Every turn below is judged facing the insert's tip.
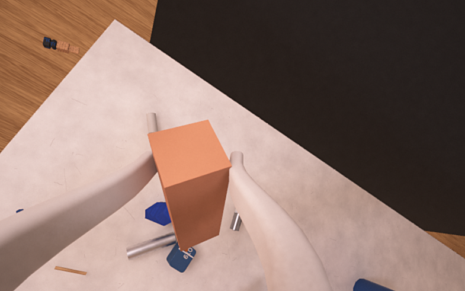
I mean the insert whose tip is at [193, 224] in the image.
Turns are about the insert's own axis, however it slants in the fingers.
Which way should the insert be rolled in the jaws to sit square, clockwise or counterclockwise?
counterclockwise
